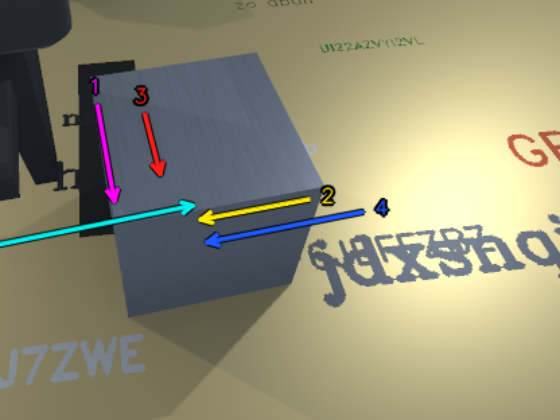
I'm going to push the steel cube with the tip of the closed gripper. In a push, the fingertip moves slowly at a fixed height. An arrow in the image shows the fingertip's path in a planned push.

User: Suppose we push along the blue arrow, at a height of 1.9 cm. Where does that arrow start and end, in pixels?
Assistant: From [362, 211] to [207, 242]

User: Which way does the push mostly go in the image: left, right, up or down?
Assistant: left

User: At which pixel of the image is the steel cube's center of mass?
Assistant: [193, 183]

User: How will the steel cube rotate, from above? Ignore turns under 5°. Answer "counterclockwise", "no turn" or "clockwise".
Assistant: clockwise
